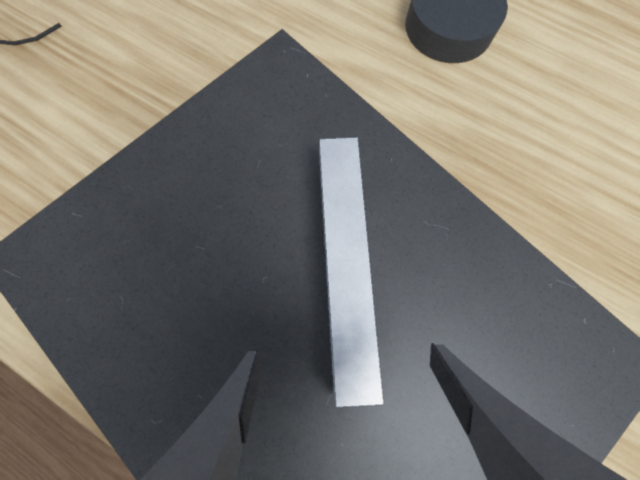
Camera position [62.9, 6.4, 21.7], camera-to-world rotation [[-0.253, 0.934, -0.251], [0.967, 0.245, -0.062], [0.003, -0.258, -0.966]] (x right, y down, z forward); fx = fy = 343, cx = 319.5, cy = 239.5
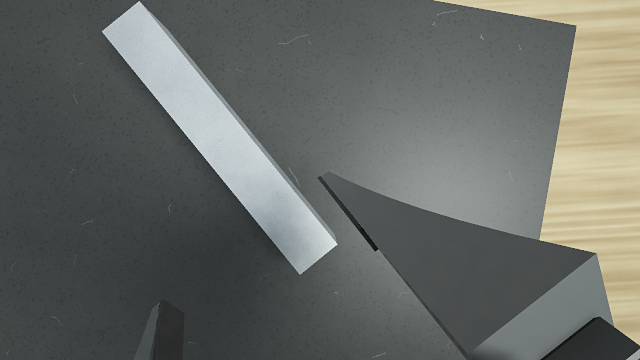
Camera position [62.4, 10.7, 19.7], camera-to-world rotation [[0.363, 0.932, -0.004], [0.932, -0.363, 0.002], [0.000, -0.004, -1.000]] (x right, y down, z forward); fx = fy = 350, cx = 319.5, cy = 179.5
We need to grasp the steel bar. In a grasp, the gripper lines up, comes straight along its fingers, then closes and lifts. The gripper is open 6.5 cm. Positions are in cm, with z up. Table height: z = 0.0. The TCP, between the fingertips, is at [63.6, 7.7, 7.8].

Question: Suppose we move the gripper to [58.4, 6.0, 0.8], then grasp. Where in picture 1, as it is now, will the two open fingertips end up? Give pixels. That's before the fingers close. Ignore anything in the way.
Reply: [278, 259] and [382, 256]

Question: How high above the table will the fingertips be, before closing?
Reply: 0.8 cm

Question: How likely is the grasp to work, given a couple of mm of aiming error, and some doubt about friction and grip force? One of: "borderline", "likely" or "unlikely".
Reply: likely

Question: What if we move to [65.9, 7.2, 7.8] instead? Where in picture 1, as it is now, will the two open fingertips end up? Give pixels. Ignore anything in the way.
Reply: [229, 422] and [406, 415]

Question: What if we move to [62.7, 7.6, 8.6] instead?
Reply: [263, 337] and [439, 330]

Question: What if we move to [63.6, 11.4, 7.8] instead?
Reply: [356, 387] and [528, 381]

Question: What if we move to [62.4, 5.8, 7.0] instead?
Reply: [229, 318] and [385, 313]
